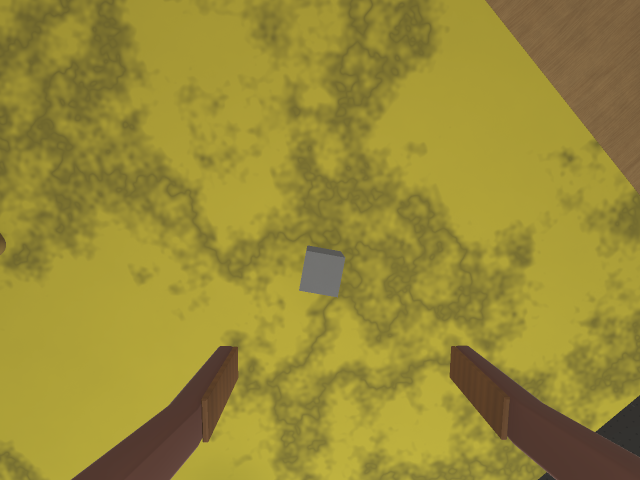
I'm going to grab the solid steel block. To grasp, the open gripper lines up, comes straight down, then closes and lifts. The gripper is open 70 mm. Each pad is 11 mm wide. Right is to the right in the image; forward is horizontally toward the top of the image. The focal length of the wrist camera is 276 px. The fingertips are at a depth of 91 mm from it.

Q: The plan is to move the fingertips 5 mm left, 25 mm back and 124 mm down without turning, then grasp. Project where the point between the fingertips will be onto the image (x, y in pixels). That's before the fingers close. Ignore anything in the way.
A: [321, 308]

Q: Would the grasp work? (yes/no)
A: no

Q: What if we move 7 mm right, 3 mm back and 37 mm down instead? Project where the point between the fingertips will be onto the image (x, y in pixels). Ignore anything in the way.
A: [350, 325]

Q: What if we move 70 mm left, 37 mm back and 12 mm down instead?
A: [157, 439]
